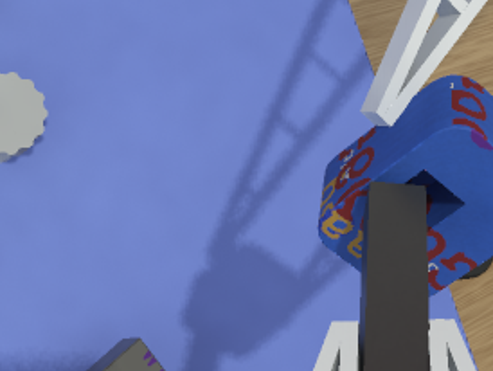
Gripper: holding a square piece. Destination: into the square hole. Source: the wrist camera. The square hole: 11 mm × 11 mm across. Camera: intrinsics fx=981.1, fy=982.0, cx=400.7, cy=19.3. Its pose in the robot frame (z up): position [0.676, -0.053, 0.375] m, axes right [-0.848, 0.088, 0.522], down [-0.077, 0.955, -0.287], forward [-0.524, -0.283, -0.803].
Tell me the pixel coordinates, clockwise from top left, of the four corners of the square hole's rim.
(379, 202), (423, 170), (465, 204), (421, 235)
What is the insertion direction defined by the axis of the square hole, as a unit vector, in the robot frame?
[-0.42, -0.73, -0.53]
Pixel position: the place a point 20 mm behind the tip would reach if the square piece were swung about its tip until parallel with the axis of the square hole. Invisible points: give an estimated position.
(391, 285)
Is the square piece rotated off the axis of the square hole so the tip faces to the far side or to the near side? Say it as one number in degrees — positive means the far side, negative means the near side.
-8
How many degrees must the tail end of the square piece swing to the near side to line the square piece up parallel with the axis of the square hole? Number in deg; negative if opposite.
8
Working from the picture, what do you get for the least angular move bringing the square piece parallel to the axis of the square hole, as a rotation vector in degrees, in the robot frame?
[7, 0, -5]
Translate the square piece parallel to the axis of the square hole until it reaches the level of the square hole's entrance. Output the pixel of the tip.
(394, 198)
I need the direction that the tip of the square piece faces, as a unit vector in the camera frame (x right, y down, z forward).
[0.00, -0.63, 0.77]
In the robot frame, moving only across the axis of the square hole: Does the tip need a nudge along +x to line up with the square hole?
No
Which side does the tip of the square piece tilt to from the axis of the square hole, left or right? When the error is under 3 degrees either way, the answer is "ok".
ok
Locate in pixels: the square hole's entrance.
(422, 203)
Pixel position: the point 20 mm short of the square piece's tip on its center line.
(393, 297)
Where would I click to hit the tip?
(394, 202)
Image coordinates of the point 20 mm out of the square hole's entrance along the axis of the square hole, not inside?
(422, 286)
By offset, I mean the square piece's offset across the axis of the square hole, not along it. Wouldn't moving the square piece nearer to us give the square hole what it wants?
No
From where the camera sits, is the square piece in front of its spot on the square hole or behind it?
in front
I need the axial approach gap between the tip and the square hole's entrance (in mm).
1.0
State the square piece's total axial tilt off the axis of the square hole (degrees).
8
